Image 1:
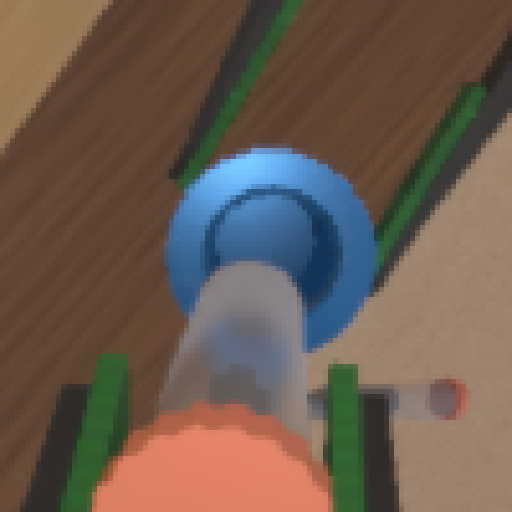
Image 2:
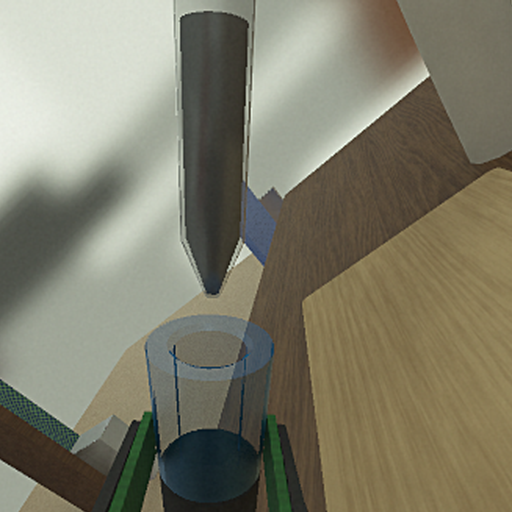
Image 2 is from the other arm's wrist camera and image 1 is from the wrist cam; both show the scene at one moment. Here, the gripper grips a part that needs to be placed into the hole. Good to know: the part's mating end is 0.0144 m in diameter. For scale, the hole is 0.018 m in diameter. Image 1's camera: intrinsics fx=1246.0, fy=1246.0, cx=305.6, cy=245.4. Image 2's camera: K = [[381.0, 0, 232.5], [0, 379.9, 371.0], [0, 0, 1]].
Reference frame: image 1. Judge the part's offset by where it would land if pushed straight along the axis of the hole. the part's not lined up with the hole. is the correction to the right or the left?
to the right
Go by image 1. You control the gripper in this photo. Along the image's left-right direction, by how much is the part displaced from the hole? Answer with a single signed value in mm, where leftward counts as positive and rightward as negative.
+3.2 mm
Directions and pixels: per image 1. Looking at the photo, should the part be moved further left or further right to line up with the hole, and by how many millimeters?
Further right, 3.2 mm
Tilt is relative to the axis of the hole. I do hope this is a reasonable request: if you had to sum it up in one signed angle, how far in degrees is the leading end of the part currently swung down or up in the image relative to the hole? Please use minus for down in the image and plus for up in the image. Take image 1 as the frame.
+5°
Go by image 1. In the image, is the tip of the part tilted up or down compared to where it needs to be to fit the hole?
up
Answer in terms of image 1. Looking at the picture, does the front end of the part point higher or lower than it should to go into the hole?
higher
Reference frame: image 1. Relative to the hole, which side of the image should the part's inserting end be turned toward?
Left
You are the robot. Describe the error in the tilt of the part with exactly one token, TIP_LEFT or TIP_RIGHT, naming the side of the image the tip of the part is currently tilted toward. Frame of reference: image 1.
TIP_RIGHT
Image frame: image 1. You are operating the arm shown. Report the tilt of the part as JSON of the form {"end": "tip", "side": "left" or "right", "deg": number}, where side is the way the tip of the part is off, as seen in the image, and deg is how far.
{"end": "tip", "side": "right", "deg": 3}
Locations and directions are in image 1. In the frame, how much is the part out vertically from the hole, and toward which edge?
4.8 mm, toward the bottom edge
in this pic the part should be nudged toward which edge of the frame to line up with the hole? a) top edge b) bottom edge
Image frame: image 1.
a
